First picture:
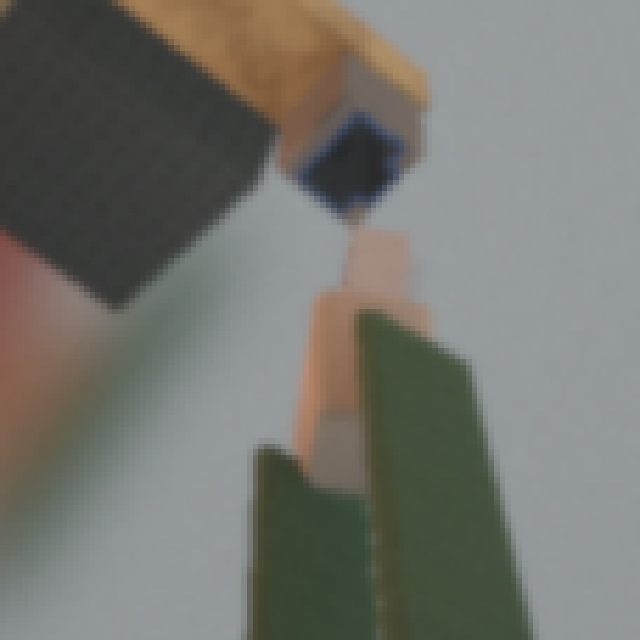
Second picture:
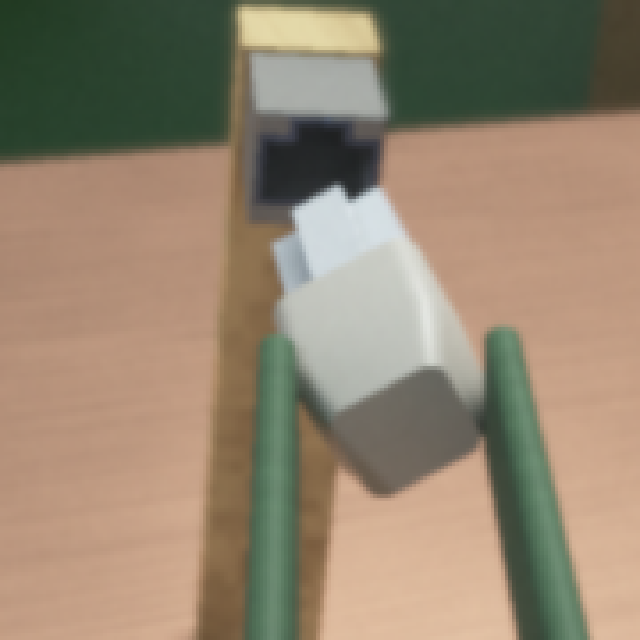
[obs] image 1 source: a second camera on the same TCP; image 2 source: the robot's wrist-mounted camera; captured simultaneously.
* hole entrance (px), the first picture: (349, 164)
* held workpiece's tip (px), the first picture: (373, 271)
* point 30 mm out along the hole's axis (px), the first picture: (347, 277)
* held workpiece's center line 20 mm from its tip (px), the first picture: (366, 375)
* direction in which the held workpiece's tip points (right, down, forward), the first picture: [0.08, -0.43, 0.90]
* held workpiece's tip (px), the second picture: (340, 240)
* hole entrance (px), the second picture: (317, 171)
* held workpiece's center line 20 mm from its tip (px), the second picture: (378, 350)
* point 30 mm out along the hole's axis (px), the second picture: (341, 310)
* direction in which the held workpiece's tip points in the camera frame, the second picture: [-0.15, -0.34, 0.93]
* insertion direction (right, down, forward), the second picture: [-0.08, -0.35, 0.94]
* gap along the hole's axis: 24 mm
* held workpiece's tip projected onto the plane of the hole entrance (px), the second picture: (321, 138)
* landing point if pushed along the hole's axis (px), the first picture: (372, 182)
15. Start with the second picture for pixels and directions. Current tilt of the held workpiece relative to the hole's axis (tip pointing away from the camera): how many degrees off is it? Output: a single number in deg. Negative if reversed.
-1
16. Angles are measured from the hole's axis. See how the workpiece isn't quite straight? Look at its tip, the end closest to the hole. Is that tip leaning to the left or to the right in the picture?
Left
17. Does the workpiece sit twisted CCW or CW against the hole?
It sits twisted 32° CCW.
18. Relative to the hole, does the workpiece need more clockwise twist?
Yes.
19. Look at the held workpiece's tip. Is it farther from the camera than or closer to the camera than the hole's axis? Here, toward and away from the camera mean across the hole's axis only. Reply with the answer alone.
closer
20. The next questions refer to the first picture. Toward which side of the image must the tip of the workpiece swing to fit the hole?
Left
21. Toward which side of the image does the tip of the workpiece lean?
Right
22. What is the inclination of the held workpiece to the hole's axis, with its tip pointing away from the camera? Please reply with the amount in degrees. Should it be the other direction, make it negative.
-3
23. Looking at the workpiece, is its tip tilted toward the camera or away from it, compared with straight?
toward
